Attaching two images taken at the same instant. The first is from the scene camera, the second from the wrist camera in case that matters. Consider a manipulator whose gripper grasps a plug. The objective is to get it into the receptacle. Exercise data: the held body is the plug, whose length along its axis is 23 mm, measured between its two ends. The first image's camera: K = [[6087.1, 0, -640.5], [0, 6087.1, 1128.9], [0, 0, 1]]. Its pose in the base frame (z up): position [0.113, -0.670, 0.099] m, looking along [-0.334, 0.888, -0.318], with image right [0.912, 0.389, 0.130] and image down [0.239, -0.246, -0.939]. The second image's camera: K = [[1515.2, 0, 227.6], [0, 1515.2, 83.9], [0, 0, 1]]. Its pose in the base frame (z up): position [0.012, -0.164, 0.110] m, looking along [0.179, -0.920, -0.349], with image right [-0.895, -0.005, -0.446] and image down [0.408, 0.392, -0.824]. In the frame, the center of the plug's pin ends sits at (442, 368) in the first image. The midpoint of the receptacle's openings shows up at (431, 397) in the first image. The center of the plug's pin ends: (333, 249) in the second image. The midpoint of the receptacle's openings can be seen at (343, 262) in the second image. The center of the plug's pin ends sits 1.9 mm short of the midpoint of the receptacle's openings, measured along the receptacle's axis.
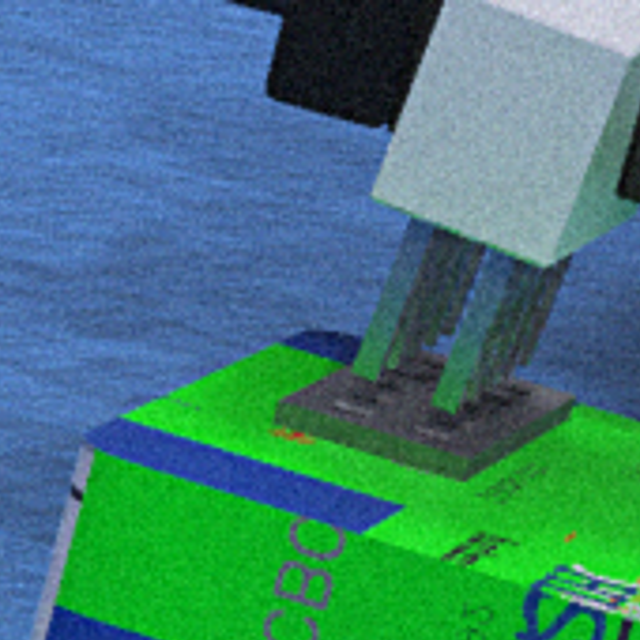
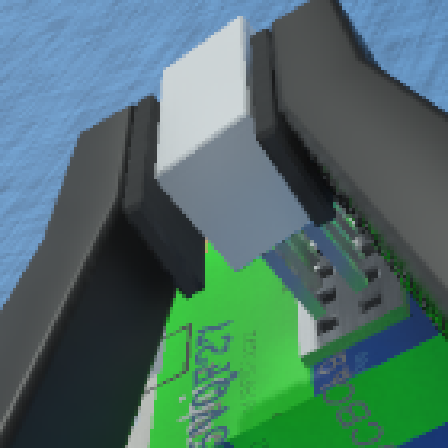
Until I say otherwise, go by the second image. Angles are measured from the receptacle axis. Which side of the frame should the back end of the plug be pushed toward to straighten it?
Right

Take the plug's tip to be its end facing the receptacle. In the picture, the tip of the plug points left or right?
right
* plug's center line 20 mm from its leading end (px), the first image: (565, 54)
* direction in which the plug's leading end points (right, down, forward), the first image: [-0.30, 0.88, 0.37]
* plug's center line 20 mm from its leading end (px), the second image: (220, 114)
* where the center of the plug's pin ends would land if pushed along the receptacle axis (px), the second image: (342, 263)
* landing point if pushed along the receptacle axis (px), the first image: (434, 398)

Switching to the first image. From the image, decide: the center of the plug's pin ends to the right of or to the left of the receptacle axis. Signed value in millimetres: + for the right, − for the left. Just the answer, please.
0

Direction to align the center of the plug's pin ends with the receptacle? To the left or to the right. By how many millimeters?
0 mm
